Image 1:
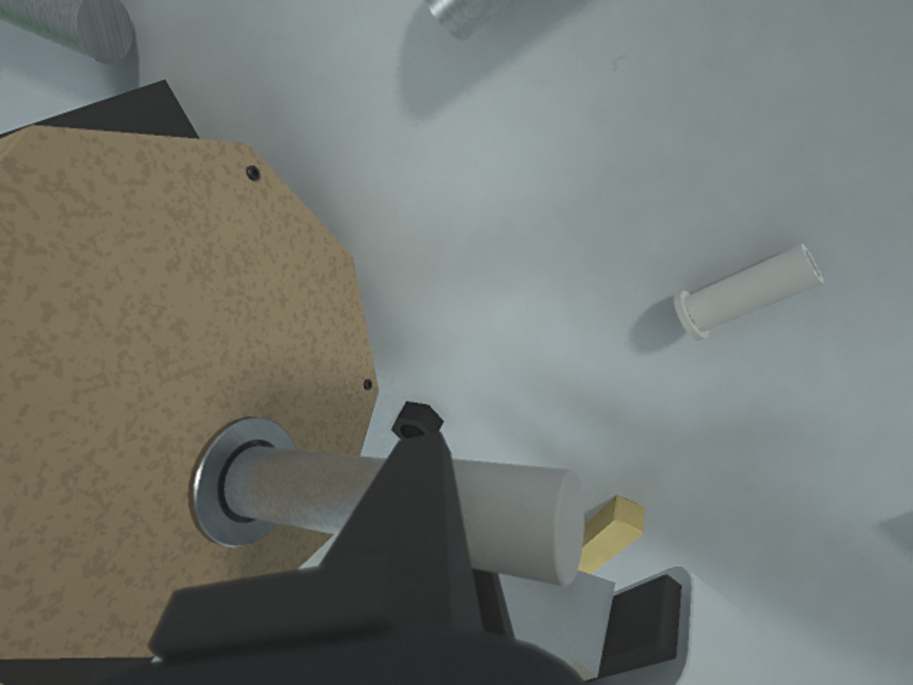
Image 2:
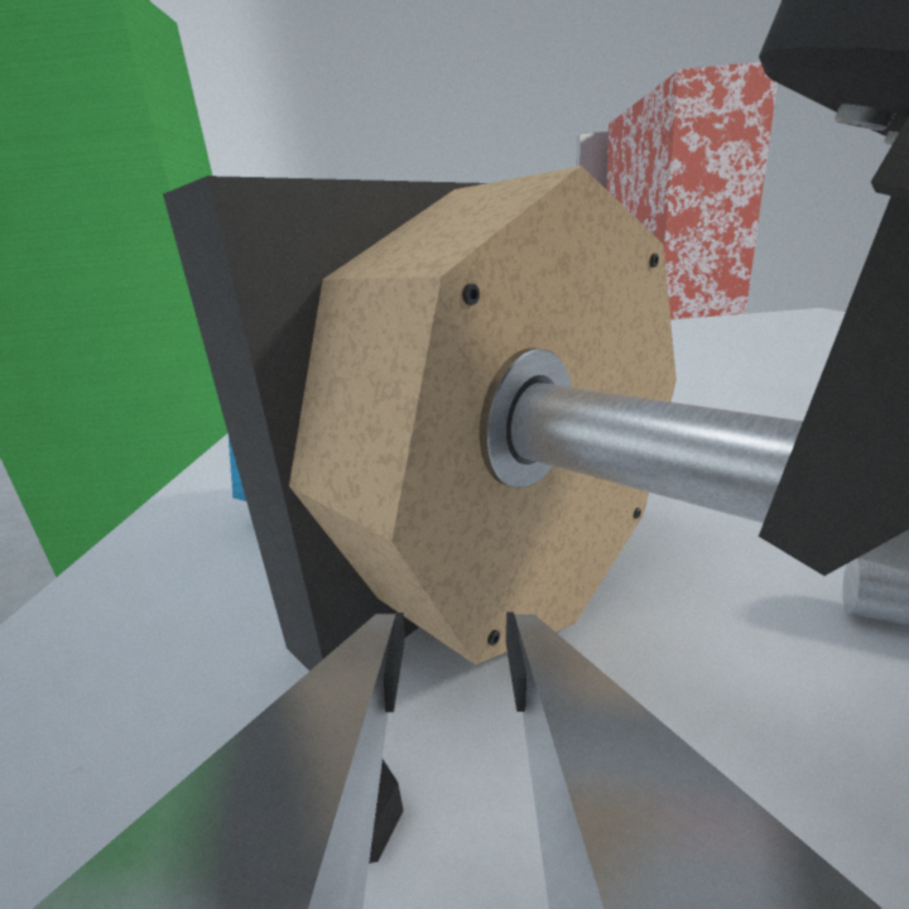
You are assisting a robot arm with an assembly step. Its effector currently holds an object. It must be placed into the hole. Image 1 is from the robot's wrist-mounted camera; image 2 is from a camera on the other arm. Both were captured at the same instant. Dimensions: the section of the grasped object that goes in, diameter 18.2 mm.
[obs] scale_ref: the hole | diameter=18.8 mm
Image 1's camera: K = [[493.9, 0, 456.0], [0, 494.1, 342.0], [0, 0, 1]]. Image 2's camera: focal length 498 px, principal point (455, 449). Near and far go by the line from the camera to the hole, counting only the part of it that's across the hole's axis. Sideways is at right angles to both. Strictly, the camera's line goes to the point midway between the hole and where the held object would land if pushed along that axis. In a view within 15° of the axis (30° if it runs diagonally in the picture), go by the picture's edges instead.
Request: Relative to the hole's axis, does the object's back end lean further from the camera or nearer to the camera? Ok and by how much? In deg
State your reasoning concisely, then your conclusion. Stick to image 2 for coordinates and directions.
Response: If it were straight, the object would be seen about 56° from end-on
It's seen about 56° from end-on
Its back end leans 56 - 56 = 0°
So: 0 deg

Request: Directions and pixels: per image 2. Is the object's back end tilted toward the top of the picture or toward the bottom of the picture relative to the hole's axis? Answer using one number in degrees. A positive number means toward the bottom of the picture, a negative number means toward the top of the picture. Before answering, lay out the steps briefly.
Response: Tip at (535, 421)
30 mm back along its center line: (661, 447)
If it were straight, that would be at (660, 448)
The difference has a component of 0.9 px toward the top of the picture
At about 5.13 px/mm, that's 0.9 / 5.13 = 0.2 mm
Its back end leans asin(0.2 / 30) = 0° that way
So: 0
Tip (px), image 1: (254, 480)
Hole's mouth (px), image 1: (252, 480)
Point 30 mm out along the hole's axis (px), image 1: (341, 493)
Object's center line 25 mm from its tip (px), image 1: (326, 491)
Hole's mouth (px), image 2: (534, 420)
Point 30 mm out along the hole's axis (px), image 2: (659, 447)
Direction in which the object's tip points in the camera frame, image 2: [-0.72, -0.21, 0.67]
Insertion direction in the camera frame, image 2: [-0.71, -0.21, 0.67]
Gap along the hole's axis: 0.2 mm
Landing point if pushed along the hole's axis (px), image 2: (534, 421)
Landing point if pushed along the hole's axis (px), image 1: (253, 480)
